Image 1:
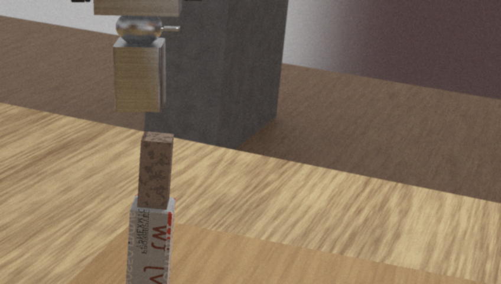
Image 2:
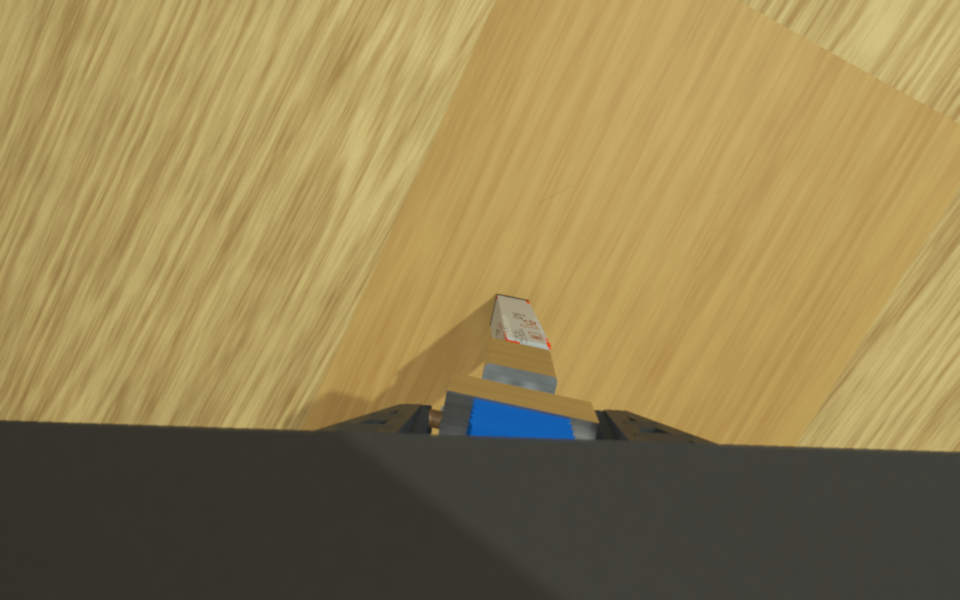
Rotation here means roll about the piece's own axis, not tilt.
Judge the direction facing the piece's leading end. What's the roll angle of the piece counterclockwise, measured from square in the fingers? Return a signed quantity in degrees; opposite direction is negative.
11
